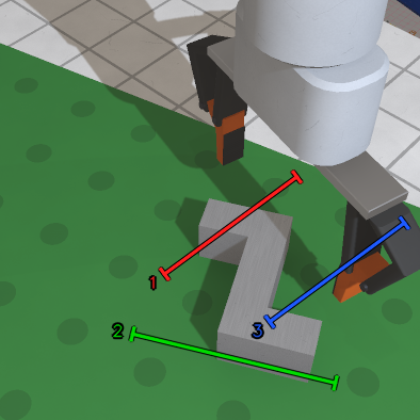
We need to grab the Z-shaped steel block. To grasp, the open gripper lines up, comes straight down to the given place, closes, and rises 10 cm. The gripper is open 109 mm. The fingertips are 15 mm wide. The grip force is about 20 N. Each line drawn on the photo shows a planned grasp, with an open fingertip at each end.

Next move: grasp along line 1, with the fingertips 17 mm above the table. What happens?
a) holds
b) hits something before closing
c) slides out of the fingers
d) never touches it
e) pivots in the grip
e
